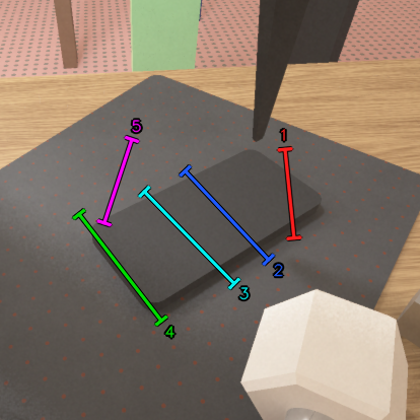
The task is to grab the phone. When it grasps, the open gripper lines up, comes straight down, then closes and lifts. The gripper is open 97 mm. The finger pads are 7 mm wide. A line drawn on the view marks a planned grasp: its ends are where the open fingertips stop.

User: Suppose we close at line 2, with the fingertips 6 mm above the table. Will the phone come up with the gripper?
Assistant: Yes.
